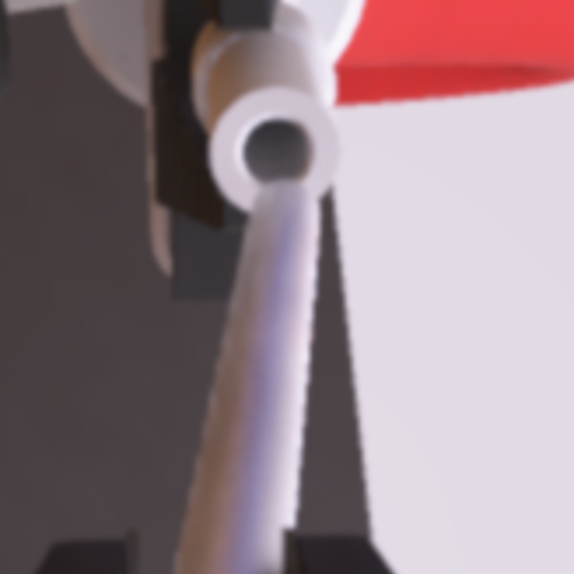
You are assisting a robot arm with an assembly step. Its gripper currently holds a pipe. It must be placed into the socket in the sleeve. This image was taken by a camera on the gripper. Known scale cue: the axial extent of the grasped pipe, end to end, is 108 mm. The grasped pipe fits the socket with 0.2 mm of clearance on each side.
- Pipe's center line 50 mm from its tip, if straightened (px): [321, 417]
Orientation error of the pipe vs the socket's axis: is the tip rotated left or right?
Right
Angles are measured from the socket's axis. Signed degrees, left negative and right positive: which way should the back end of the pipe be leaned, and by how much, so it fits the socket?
+5°
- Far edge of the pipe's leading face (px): [290, 247]
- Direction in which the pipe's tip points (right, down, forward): [0.09, -0.46, 0.88]
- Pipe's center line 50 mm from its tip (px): [258, 391]
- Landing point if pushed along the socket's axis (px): [279, 185]
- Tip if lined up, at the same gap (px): [280, 180]
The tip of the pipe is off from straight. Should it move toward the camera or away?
toward
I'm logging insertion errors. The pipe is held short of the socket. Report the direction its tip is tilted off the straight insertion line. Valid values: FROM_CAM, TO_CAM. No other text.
FROM_CAM
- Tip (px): [285, 214]
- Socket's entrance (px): [275, 153]
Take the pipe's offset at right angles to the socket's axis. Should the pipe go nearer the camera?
Yes
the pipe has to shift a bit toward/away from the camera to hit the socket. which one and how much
toward, 3.5 mm
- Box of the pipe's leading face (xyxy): [251, 180, 319, 247]
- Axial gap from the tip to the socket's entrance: 9.7 mm
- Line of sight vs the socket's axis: 16 deg
